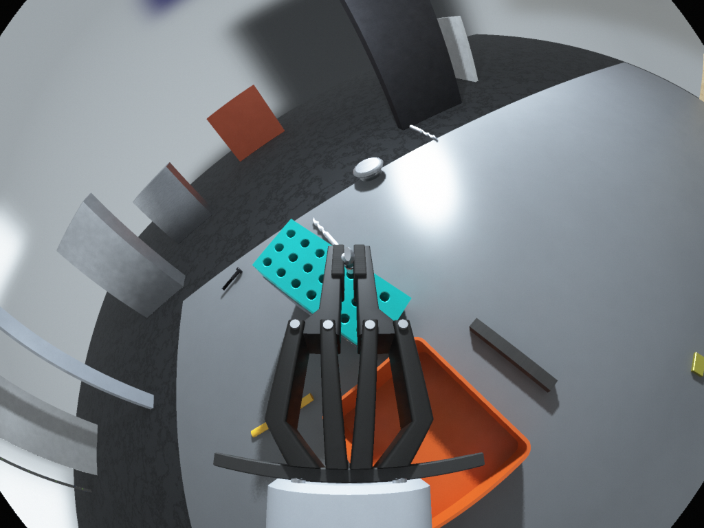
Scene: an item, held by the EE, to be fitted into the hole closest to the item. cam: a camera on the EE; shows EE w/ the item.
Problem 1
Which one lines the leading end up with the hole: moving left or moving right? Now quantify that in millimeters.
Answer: Right, 0.5 mm

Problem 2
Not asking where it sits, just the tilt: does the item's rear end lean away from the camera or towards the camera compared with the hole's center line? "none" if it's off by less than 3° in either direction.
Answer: Towards

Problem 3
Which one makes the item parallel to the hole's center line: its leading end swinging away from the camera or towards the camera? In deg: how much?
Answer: Towards, 13°
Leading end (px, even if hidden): (350, 269)
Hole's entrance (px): (351, 274)
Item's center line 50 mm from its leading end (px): (349, 262)
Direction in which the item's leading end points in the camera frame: [0.03, 0.11, 0.99]
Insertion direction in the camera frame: [0.00, 0.34, 0.94]

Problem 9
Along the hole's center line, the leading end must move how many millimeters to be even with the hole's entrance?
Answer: Can't tell exactly at this size: about 1 to 24 mm. A closer look would settle it.
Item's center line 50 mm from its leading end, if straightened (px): (351, 243)
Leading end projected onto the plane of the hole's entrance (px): (350, 274)
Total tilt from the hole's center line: 13°
